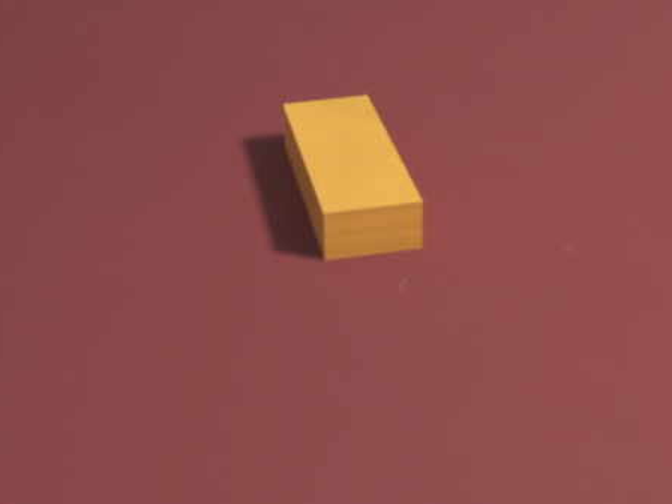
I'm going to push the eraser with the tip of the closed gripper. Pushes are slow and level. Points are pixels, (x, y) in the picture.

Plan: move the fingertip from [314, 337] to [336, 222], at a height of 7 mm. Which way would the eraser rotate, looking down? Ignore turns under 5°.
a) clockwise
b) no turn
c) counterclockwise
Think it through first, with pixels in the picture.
In the picture, it goes mostly up.
The center of mass is at [347, 171].
The push's line passes through the center of mass.
Pushing up, through the center of mass, slides it with almost no turn.
Answer: b
